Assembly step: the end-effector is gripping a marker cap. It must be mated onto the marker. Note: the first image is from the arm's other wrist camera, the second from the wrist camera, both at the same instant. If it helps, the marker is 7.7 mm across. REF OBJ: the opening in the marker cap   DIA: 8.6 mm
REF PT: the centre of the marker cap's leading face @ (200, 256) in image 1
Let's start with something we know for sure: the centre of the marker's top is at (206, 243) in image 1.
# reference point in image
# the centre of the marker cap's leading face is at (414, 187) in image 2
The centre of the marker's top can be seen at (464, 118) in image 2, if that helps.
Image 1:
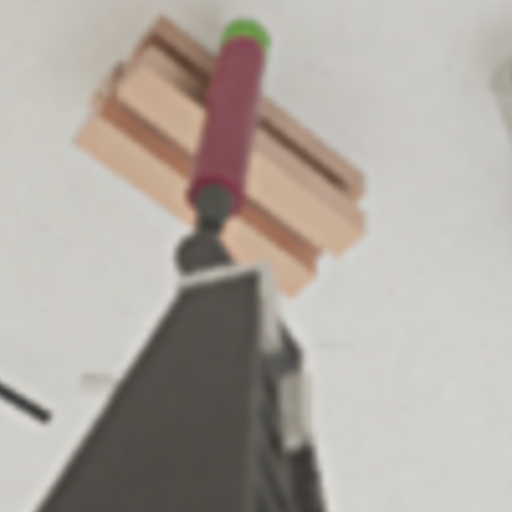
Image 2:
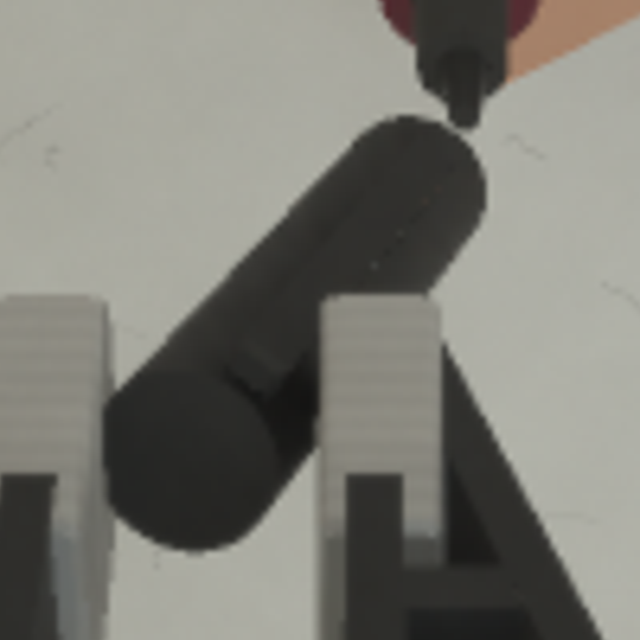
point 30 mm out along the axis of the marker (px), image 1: (186, 340)
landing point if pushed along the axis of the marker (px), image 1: (206, 227)
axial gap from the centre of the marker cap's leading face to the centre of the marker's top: 9.8 mm
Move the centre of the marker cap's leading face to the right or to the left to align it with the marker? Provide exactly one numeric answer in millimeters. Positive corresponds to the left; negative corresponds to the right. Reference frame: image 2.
-3.7
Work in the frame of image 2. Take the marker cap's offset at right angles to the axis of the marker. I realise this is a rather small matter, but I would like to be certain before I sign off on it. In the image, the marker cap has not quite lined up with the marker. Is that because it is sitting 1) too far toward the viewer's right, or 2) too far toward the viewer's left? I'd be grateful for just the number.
2
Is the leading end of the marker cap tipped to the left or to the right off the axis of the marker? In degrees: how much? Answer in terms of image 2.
13.2° right
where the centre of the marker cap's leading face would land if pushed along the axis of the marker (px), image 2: (413, 105)
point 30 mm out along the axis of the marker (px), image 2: (473, 390)
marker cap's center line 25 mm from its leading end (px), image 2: (323, 295)
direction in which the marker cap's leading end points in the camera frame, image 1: [-0.24, -0.28, 0.93]
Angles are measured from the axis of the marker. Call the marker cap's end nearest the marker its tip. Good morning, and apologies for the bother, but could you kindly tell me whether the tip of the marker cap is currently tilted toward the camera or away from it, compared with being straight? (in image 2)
Away
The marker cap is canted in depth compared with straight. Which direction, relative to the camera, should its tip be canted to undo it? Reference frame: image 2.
Toward the camera
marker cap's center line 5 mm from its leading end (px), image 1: (204, 263)
